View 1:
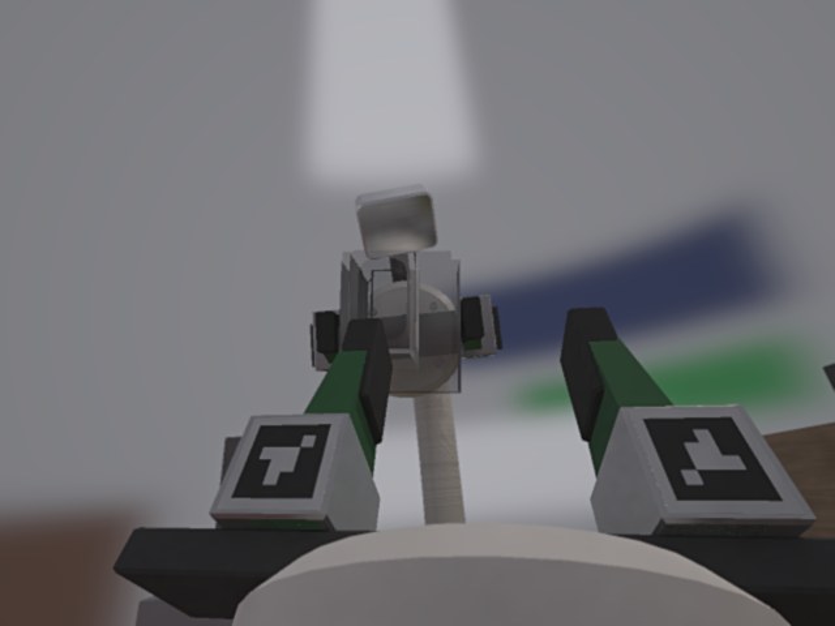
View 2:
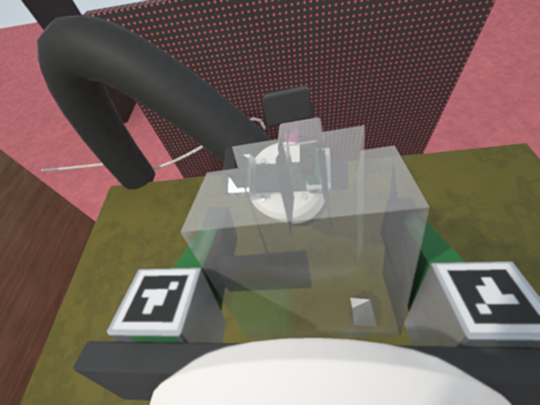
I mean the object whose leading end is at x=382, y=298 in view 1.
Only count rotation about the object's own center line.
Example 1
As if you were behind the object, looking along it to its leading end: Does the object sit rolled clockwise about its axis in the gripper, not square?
No
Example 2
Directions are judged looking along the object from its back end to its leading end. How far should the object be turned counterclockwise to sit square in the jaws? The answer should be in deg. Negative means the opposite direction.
-5.5
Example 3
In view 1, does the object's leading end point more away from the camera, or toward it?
Toward
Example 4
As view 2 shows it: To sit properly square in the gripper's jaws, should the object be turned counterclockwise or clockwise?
Clockwise
